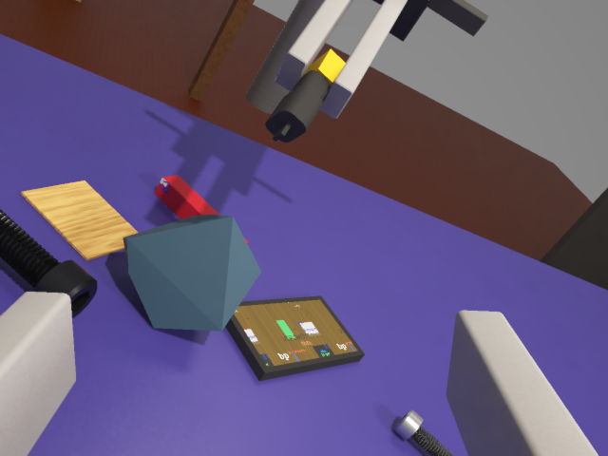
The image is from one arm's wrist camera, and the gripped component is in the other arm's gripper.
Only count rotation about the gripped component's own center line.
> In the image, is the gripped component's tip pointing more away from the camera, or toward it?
Toward
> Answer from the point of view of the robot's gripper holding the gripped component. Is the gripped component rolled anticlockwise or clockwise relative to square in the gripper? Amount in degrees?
16 degrees anticlockwise
